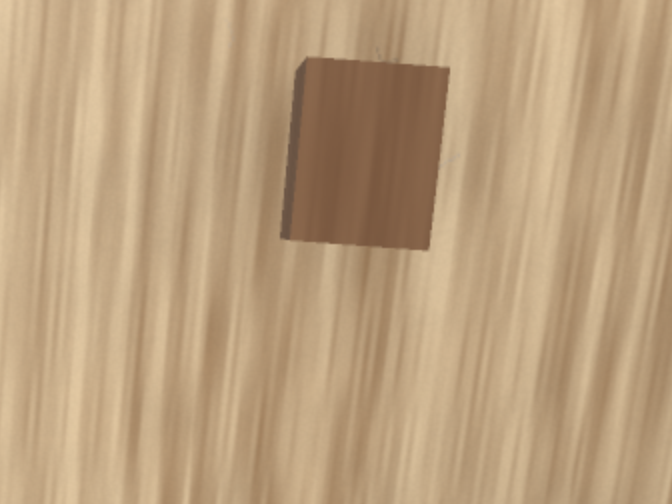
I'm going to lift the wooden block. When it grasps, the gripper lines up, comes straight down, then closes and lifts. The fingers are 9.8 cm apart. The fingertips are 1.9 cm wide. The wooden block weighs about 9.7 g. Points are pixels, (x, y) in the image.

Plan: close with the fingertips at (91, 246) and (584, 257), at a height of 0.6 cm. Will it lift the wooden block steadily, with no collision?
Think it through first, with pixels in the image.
Way in: clear.
The fingers overlap it by 1.3 cm from their tips.
Width at the pads: 2.6 cm
Once gripped, the pads press on it head-on.
Weight: about 9.7 g
Center of mass: (359, 158), 1.4 cm horizontally from the middle of where it's gripped
The pads can hold that.
Answer: Yes.
